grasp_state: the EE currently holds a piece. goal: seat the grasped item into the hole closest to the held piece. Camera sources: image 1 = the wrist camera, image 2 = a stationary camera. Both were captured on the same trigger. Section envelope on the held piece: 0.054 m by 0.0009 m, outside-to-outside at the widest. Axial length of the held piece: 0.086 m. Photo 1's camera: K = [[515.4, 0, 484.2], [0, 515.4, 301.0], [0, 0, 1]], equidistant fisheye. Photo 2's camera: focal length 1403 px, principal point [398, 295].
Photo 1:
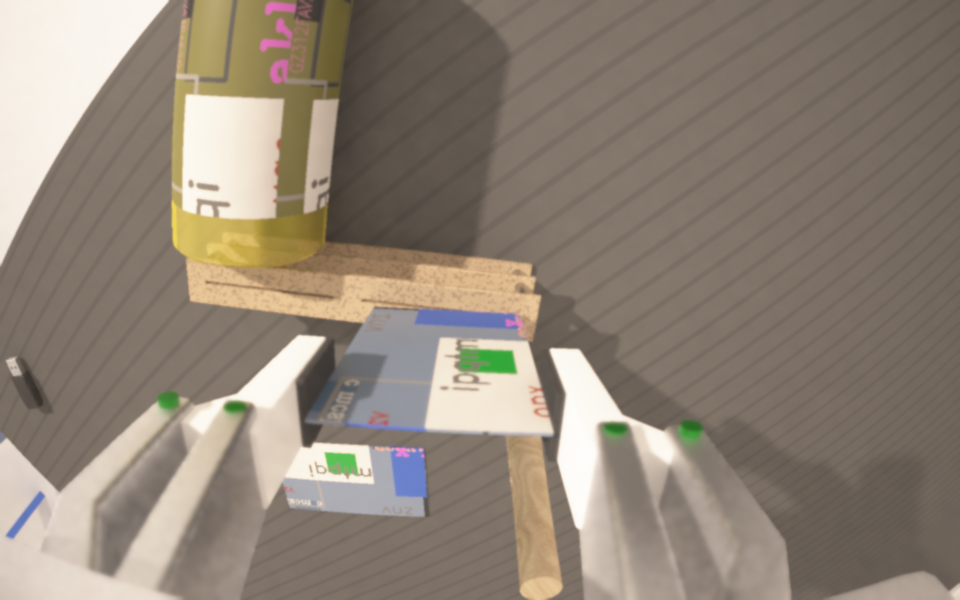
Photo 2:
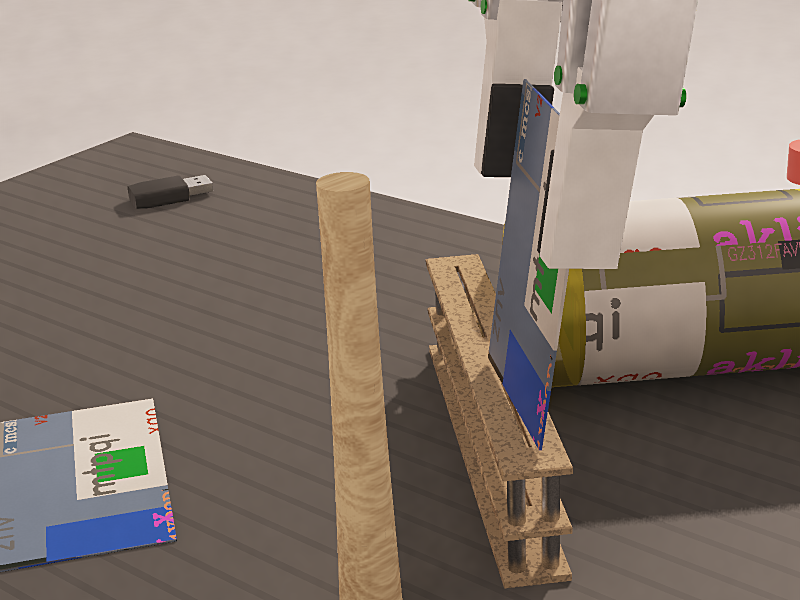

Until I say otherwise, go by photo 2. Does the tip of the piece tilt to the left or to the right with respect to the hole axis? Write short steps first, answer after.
Tip at [513, 401]
50 mm back along its center line: [535, 237]
If it were straight, that would be at [511, 239]
The difference has a component of 24.7 px to the right
At about 3.76 px/mm, that's 24.7 / 3.76 = 6.6 mm
Its tail end leans asin(6.6 / 50) = 8° that way, so its tip points to the left
Answer: left
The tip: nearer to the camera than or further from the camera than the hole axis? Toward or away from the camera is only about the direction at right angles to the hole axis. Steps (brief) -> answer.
Photo 2: tip at [513, 401], hole at [509, 397]
Photo 1: tip at [446, 311], hole at [433, 308]
Let g be the gap along the axis, d the offset away from photo 2's camera, and s the offset to the right in photo 2
s ≈ 1.1 mm
In photo 2 it looks -1.3 mm out along the axis: 0.87 g + 0.5 d = -1.3
In photo 1 it looks 4.9 mm across the axis (right is positive): -0.99 d + 0.12 s = 4.9
Solving: g = 1.3 mm, d = -4.8 mm
Answer: nearer
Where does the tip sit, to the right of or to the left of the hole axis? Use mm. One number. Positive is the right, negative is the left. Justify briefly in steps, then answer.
Tip at [513, 401], hole at [509, 397]
Gap along the axis ≈ 1.3 mm
Pushed straight in, it lands at [513, 405]
Its miss has a component of 4.0 px to the right
Scale that way ≈ 3.53 px/mm
Offset = 4.0 / 3.53 = 1.1 mm
Answer: +1.1
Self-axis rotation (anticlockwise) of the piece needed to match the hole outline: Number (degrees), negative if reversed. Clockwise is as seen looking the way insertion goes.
-4
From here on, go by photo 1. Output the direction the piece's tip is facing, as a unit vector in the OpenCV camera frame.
[-0.02, -0.28, 0.96]
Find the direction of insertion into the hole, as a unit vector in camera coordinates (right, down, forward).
[-0.02, -0.41, 0.91]
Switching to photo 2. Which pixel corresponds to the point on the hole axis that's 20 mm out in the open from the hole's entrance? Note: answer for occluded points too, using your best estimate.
[508, 335]
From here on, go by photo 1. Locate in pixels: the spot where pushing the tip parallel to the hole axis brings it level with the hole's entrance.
[446, 309]
